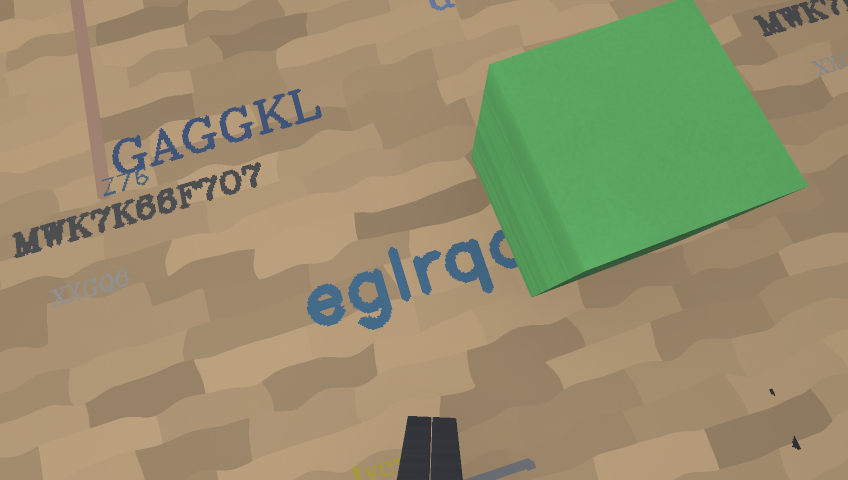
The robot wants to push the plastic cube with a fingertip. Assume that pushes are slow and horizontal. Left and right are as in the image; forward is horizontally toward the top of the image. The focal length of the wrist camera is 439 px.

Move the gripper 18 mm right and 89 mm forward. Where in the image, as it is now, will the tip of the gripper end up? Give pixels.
(492, 106)

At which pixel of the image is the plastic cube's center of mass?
(599, 168)

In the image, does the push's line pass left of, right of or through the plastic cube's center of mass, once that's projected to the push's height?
Left of it

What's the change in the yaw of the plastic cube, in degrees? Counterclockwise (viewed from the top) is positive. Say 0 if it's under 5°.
-20
